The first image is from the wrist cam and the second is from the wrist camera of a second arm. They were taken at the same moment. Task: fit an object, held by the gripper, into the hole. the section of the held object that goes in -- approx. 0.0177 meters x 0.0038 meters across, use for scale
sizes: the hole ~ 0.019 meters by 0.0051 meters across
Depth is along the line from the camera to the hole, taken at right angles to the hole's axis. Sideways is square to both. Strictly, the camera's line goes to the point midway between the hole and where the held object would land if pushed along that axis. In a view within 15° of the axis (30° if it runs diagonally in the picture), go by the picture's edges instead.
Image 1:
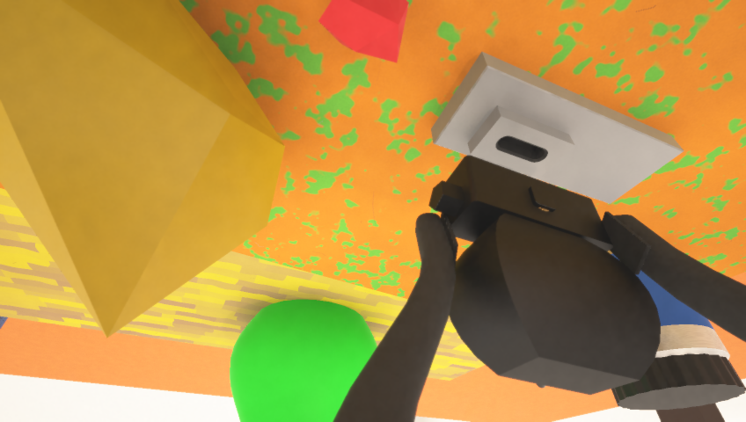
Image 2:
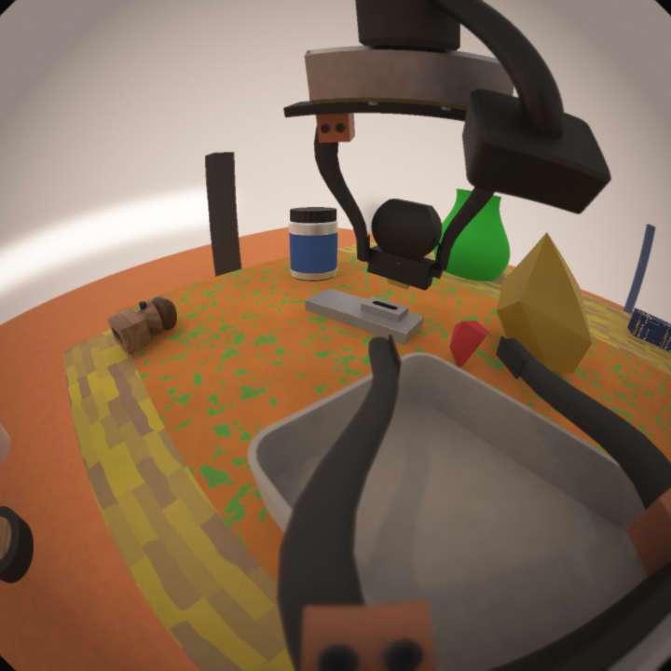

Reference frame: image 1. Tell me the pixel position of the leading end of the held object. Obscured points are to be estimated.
x=513, y=181

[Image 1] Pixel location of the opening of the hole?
x=522, y=149

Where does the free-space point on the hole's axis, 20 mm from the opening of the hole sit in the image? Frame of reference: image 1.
x=538, y=191

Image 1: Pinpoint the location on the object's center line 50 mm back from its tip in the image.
x=555, y=334

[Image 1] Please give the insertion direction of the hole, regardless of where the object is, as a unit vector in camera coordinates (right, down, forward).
[0.00, -0.77, 0.64]

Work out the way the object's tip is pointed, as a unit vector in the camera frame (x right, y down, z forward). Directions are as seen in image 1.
[0.07, -0.75, 0.66]

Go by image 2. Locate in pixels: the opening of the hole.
x=385, y=305

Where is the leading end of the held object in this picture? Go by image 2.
x=397, y=285

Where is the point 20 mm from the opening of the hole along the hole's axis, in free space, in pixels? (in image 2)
x=387, y=279

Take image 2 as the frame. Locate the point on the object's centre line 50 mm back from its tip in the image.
x=409, y=215

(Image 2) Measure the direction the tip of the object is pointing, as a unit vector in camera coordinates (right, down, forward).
[-0.07, 0.84, 0.54]

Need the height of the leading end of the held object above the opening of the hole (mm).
17 mm

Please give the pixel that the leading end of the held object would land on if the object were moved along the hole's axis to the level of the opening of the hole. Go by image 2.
x=395, y=307

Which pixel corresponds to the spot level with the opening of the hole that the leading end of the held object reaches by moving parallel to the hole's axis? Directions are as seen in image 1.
x=501, y=146

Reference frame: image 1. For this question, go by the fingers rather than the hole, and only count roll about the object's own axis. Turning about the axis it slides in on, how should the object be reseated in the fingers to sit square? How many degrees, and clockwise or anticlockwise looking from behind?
20 degrees anticlockwise

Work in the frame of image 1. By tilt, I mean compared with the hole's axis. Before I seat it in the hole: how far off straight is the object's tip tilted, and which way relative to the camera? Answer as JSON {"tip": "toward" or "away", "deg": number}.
{"tip": "away", "deg": 3}

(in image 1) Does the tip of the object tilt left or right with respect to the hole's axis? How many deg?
right, 2°

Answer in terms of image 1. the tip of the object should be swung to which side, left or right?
left

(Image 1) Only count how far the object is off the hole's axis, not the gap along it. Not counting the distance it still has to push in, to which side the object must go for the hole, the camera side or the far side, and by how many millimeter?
To the far side, 5 mm.

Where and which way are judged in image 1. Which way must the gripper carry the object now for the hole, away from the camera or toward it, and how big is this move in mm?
Away from the camera, 5 mm.
